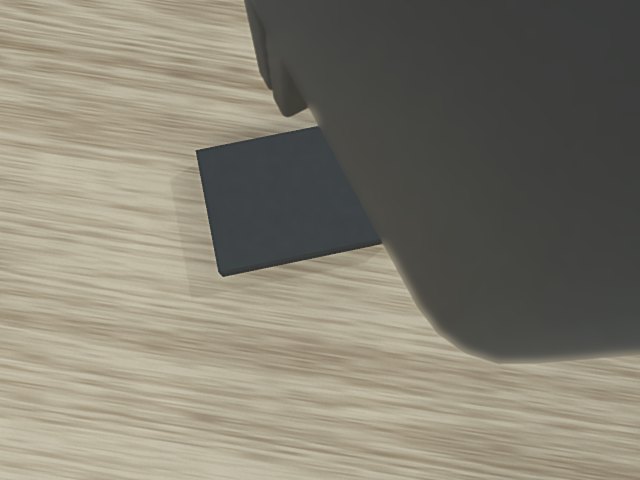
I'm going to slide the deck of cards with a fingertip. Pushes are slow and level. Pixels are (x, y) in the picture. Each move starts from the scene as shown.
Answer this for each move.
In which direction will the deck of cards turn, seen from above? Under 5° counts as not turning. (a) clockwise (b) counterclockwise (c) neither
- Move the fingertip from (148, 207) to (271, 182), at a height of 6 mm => a
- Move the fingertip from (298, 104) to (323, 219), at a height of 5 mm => a
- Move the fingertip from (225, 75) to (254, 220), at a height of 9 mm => b
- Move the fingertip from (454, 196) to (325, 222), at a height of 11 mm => a
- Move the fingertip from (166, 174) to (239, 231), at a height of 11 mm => b
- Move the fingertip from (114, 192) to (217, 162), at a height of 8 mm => a
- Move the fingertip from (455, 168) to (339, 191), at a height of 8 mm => c
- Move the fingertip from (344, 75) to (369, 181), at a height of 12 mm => a
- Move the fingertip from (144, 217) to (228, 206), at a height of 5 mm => c
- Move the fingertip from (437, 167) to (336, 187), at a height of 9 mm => c
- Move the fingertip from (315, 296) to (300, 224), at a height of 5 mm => c
